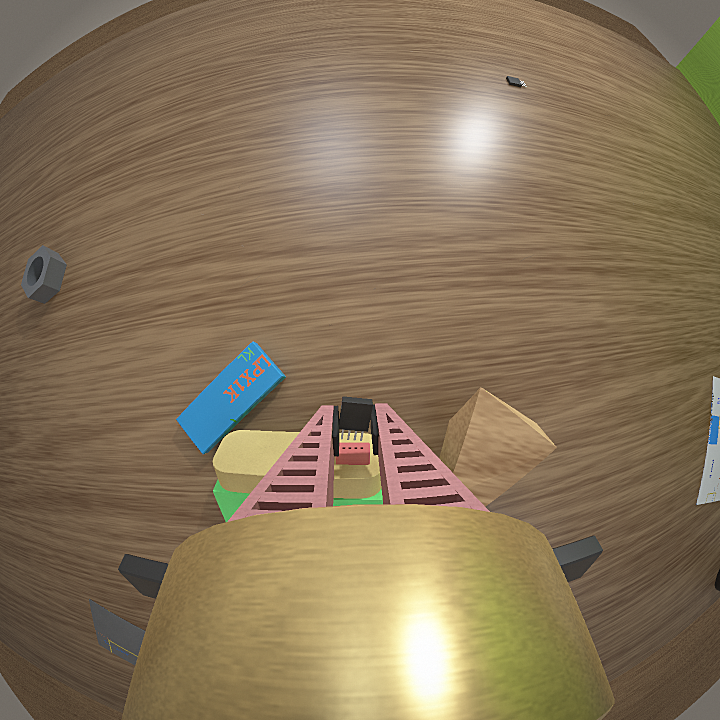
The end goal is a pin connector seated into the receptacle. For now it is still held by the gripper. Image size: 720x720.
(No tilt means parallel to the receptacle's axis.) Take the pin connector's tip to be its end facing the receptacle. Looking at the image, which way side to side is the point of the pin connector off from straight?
Left
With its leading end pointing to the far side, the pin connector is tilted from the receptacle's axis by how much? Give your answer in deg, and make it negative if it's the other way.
0
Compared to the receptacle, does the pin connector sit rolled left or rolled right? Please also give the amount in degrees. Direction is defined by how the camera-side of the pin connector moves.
2 degrees right
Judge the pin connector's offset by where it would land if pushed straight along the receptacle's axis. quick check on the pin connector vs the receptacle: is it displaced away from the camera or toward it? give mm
toward the camera, 7.3 mm
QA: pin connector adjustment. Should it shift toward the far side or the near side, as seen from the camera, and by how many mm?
Far side, 7.3 mm
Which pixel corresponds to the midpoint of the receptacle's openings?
(352, 447)
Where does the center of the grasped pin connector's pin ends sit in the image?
(351, 439)
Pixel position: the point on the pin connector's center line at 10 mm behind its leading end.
(354, 419)
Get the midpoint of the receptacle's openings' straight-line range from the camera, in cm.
14.3 cm
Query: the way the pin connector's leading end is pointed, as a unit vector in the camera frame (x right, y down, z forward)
[-0.14, 0.90, 0.42]
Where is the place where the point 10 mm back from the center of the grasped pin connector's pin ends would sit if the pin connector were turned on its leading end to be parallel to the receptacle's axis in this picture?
(351, 419)
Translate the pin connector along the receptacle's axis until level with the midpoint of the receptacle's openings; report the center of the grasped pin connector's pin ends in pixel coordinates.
(351, 459)
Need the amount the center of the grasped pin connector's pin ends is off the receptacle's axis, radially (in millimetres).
7.3
